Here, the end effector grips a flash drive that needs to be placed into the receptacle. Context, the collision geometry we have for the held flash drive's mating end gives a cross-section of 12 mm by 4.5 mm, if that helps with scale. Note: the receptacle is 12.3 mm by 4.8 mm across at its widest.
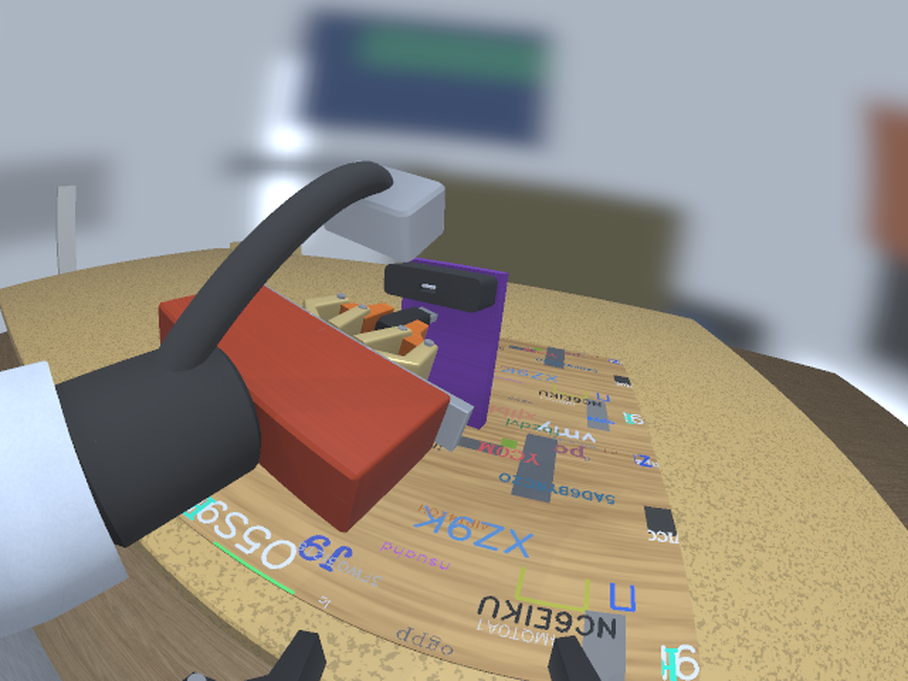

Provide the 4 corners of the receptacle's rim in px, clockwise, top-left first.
[419, 283], [435, 286], [435, 293], [418, 290]

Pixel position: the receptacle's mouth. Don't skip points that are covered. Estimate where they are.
[427, 288]

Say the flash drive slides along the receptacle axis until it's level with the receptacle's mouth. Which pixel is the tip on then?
[432, 312]

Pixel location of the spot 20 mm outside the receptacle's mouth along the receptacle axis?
[408, 292]

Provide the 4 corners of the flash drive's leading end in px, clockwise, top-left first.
[422, 306], [438, 314], [436, 321], [419, 313]

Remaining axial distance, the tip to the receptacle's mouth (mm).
4.0 mm

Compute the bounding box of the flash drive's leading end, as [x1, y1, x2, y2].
[419, 306, 438, 321]

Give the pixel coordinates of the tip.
[429, 313]

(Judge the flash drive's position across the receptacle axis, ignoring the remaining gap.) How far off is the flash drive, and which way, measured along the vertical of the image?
15.7 mm toward the bottom

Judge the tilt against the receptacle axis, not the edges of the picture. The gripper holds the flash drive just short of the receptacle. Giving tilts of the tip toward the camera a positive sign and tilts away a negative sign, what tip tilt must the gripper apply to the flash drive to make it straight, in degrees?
+5.4°

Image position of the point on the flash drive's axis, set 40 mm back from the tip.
[394, 325]

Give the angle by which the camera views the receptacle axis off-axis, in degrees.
33.2°
